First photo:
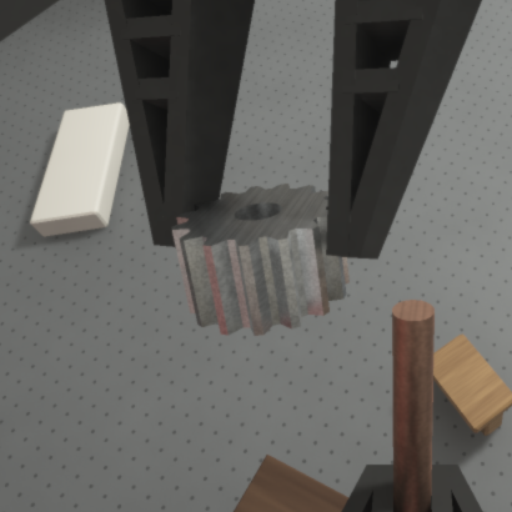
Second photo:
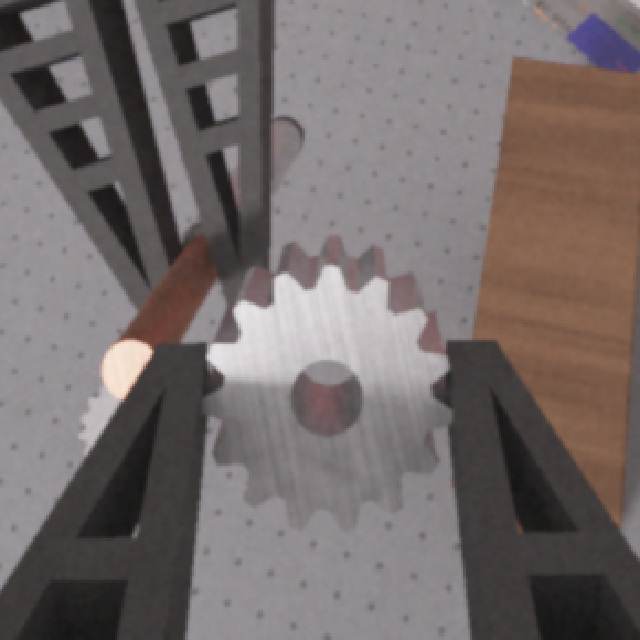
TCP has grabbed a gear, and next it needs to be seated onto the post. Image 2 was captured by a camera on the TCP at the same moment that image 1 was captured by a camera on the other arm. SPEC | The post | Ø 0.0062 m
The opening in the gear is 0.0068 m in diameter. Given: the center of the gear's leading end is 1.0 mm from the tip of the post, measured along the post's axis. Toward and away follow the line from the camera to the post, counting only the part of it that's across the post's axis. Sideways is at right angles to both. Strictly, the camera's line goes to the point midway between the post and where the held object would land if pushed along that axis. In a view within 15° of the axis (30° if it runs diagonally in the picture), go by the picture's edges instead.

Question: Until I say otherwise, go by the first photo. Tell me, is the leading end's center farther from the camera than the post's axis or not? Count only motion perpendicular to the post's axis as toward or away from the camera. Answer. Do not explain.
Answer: yes
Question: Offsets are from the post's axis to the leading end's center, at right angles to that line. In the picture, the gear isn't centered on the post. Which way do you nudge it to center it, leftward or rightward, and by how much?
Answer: Rightward, 20.7 mm
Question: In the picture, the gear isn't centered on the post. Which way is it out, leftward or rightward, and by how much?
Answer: Leftward, 20.7 mm
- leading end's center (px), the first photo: (271, 291)
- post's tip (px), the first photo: (413, 310)
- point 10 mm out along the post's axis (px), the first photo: (413, 246)
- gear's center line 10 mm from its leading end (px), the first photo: (261, 230)
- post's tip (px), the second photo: (130, 370)
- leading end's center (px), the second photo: (329, 351)
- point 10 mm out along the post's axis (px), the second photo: (104, 411)
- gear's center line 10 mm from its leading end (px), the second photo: (327, 385)
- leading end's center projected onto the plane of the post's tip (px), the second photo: (330, 347)
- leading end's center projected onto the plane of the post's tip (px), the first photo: (271, 297)
